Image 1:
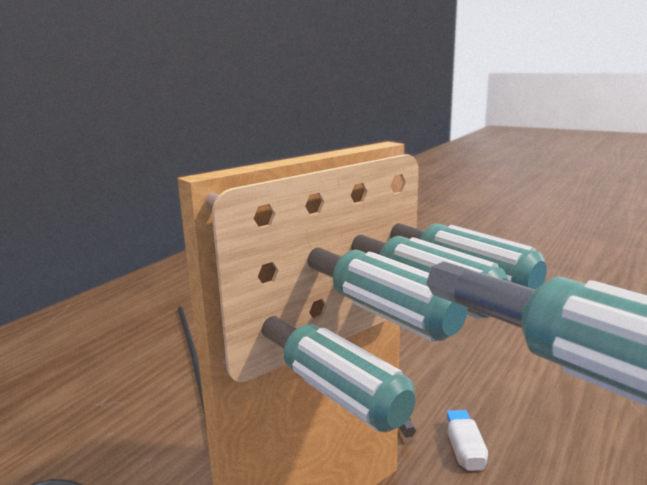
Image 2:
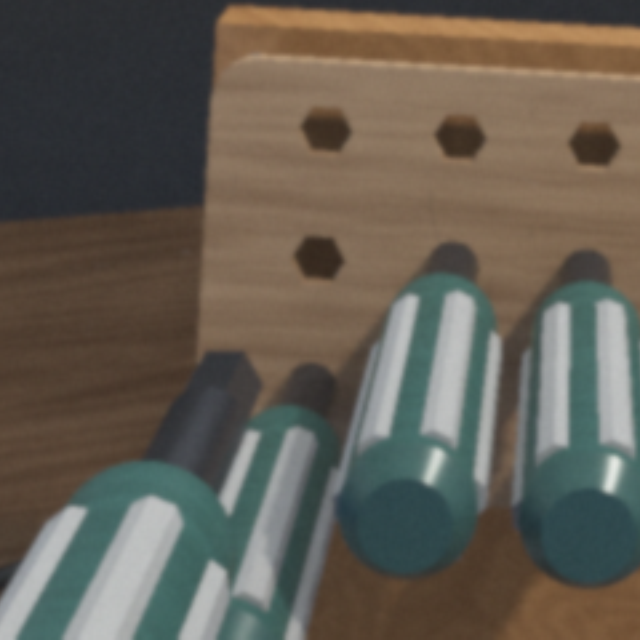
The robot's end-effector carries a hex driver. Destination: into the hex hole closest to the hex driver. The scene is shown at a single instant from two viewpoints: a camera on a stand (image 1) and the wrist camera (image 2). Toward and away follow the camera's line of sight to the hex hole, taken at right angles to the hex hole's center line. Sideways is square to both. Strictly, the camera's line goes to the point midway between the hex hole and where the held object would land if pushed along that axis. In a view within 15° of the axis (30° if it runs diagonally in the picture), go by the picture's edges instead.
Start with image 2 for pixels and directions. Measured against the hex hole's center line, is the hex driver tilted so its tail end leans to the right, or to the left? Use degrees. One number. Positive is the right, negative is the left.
-1
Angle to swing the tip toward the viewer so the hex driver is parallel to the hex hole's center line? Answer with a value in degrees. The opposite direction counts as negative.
1
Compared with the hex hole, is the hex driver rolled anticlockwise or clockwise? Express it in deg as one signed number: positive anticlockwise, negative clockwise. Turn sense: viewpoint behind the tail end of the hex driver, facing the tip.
3
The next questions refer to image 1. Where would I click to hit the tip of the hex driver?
[436, 277]
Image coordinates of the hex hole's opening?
[264, 216]
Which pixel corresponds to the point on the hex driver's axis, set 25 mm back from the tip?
[517, 305]
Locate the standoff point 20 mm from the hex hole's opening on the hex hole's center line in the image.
[295, 227]
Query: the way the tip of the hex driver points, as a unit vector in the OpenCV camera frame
[-0.62, -0.22, 0.75]
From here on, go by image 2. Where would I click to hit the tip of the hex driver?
[226, 382]
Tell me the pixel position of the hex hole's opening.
[325, 131]
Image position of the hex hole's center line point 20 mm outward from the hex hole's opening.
[304, 176]
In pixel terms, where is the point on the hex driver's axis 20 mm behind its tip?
[181, 476]
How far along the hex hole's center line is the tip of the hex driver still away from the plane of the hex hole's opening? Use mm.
82 mm
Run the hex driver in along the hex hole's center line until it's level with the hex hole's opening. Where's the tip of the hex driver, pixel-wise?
[335, 132]
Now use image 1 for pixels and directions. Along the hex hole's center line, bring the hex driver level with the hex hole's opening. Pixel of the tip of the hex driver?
[268, 215]
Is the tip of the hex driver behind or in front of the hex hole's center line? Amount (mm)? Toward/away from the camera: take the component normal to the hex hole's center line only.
2 mm behind
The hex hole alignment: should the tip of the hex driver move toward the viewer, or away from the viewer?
Toward
